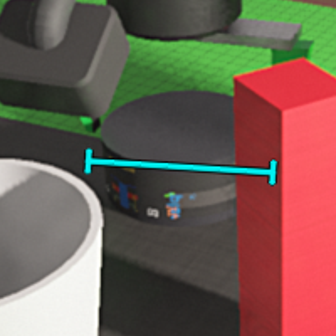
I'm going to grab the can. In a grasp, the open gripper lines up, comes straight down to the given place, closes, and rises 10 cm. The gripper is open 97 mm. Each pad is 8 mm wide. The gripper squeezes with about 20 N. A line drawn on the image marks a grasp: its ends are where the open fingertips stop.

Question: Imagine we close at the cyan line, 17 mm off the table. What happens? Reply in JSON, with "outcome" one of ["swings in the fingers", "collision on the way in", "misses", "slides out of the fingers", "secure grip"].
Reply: {"outcome": "secure grip"}
